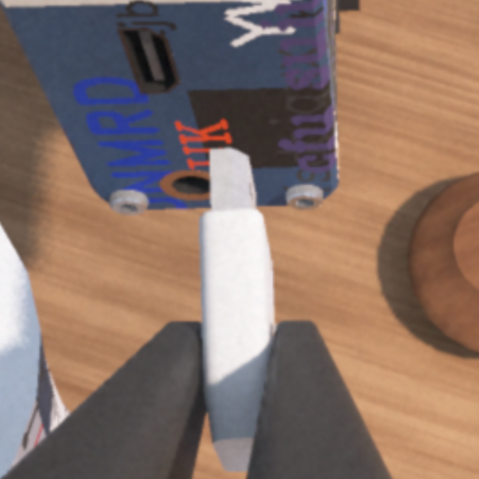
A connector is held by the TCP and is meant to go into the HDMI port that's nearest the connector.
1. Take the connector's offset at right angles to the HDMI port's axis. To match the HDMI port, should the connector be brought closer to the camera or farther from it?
Closer

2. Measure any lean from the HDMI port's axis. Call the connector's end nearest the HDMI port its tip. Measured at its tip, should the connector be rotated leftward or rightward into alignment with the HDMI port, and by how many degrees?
Rightward, 2.6°

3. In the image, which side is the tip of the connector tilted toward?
Left

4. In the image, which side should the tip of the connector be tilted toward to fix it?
Right

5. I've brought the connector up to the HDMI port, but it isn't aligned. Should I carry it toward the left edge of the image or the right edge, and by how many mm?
The left edge, 10.8 mm

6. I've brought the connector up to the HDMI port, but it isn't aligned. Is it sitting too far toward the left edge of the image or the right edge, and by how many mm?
The right edge, 10.8 mm
